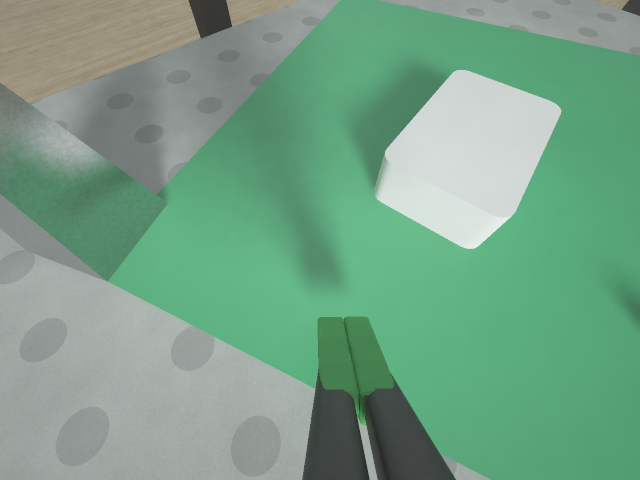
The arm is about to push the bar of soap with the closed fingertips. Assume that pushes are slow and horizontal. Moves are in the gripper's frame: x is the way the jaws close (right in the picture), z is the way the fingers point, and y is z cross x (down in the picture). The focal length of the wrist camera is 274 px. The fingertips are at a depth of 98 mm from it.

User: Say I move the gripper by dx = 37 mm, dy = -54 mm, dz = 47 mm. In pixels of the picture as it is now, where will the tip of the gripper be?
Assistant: (409, 174)

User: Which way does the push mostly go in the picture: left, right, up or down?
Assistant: up

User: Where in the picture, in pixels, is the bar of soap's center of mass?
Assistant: (465, 151)

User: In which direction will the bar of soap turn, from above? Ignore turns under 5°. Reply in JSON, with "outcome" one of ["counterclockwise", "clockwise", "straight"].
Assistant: {"outcome": "clockwise"}

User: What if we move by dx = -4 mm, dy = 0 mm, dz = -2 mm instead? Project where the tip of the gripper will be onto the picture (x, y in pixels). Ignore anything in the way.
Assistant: (332, 330)

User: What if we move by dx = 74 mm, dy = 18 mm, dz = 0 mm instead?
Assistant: (540, 369)
